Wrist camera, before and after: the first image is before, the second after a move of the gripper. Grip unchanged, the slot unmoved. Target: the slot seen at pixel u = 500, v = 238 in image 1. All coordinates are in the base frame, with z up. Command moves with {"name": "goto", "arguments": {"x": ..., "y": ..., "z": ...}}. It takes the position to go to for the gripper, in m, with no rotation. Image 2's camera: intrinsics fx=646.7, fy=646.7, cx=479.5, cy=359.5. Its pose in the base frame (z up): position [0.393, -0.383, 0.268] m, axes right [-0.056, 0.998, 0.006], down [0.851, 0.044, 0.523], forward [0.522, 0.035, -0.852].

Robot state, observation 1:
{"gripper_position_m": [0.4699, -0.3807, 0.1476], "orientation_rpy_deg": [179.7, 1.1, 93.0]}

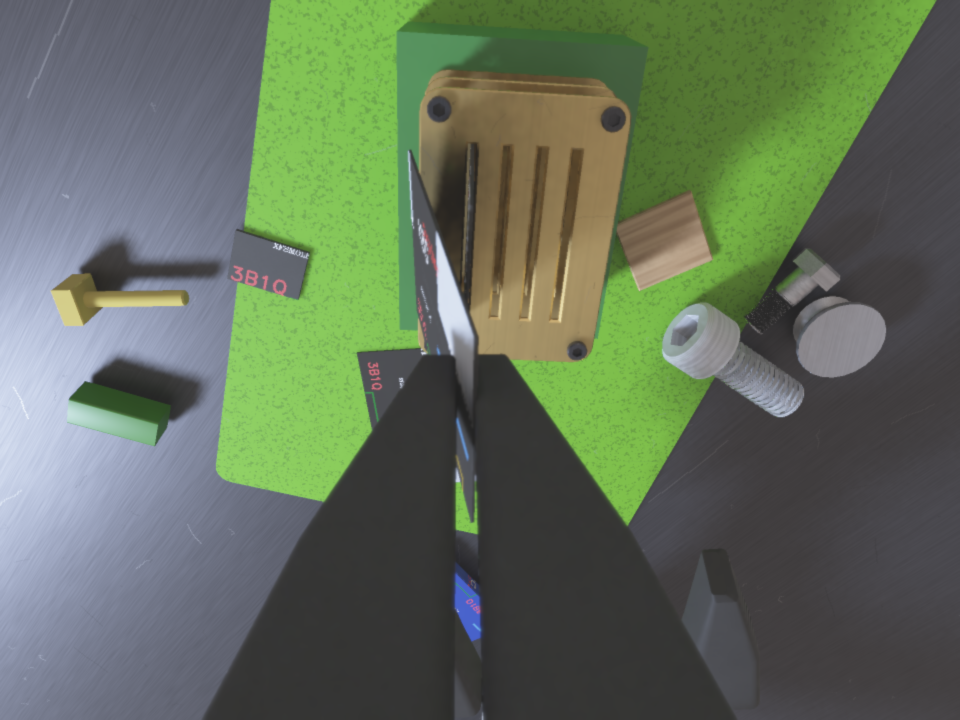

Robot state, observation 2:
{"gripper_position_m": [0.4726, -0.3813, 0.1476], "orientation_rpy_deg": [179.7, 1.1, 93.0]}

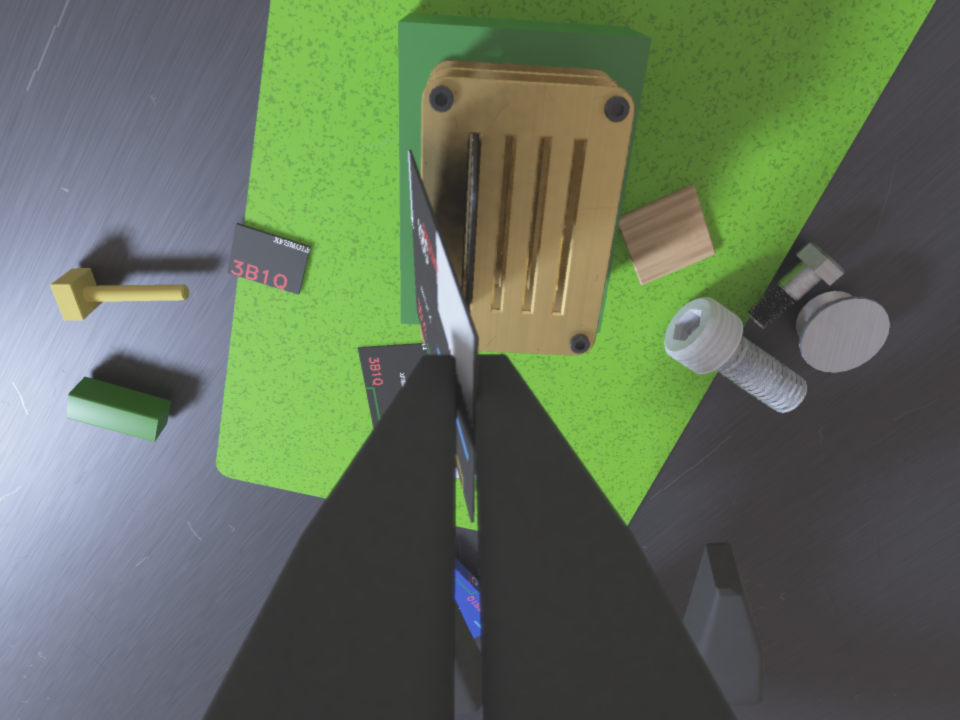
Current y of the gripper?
-0.3813 m
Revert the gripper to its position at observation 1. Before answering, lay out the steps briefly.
Now at [0.4726, -0.3813, 0.1476]
Move by [-0.0027, 0.0006, 0.0000]
x: 0.4726 - 0.0027 = 0.4699
y: -0.3813 + 0.0006 = -0.3807
z: 0.1476 + 0.0000 = 0.1476
Answer: {"name": "goto", "arguments": {"x": 0.4699, "y": -0.3807, "z": 0.1476}}
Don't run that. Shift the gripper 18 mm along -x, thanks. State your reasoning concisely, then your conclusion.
Now at [0.4726, -0.3813, 0.1476]
Move by [-0.0180, 0.0000, 0.0000]
x: 0.4726 - 0.0180 = 0.4546
y: -0.3813 + 0.0000 = -0.3813
z: 0.1476 + 0.0000 = 0.1476
Answer: {"name": "goto", "arguments": {"x": 0.4546, "y": -0.3813, "z": 0.1476}}
